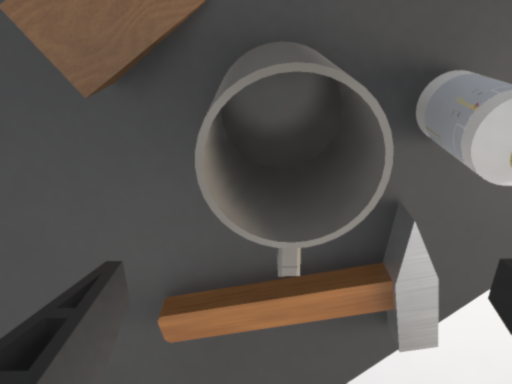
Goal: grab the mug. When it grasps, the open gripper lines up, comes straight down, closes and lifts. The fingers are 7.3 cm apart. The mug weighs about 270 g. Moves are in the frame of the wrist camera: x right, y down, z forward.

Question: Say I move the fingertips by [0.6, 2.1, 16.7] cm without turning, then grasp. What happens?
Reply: It's held firmly, and lifts cleanly.

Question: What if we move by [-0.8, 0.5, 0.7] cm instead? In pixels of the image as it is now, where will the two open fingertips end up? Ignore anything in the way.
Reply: [100, 298] and [436, 296]
